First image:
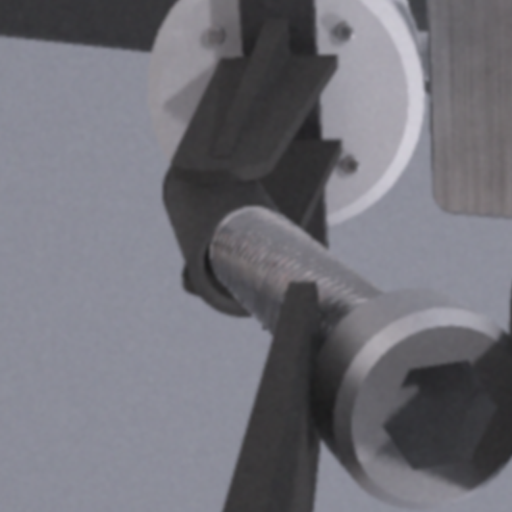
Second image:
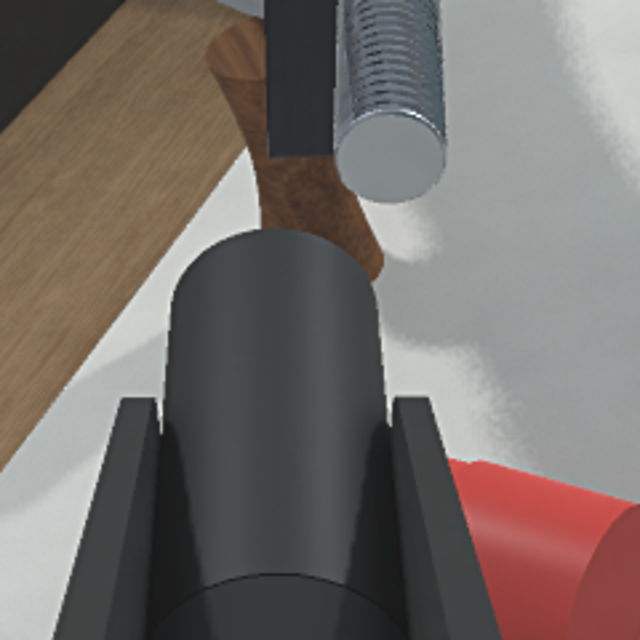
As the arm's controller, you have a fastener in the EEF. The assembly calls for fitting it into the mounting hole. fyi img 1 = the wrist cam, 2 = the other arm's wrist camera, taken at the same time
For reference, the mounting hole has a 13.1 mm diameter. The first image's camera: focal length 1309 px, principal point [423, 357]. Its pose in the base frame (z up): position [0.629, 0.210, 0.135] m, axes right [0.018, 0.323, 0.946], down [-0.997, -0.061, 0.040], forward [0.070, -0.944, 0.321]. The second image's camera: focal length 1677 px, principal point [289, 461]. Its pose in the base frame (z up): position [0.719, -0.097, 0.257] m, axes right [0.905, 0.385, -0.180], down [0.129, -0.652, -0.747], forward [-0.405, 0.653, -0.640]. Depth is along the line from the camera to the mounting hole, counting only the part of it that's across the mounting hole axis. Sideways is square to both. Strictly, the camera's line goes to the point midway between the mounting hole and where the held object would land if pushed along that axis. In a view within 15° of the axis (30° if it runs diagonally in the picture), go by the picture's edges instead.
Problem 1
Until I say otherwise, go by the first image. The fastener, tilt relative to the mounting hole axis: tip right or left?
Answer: Left

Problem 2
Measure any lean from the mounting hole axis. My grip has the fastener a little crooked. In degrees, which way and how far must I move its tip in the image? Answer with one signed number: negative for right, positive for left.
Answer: -6°

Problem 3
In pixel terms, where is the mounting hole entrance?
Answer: [246, 263]

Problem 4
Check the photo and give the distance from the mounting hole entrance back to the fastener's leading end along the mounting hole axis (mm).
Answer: 33

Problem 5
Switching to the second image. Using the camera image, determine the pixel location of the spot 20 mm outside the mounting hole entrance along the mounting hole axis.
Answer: [273, 199]

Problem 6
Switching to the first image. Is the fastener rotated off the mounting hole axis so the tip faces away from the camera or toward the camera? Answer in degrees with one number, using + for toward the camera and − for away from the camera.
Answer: -1

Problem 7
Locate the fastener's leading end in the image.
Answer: [252, 249]

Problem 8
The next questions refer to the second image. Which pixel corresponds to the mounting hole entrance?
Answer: [274, 317]

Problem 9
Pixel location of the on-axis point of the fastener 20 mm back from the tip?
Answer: [389, 56]

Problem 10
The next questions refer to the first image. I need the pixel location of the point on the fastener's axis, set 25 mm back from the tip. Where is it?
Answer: [305, 296]

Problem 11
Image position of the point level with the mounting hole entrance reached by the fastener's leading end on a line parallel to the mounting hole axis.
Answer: [220, 190]

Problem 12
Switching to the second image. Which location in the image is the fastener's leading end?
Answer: [390, 160]

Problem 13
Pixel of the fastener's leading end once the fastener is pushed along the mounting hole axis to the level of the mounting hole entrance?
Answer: [412, 345]

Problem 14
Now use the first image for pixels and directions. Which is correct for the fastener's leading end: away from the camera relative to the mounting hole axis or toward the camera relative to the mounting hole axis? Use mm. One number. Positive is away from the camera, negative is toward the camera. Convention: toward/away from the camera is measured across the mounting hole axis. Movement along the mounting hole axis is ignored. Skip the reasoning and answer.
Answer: -12

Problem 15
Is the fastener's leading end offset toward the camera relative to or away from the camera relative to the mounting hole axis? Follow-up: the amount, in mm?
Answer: 12 mm toward

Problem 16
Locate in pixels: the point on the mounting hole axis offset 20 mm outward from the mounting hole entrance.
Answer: [266, 303]

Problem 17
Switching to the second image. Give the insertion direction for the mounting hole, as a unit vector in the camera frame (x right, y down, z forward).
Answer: [0.01, 0.63, -0.77]
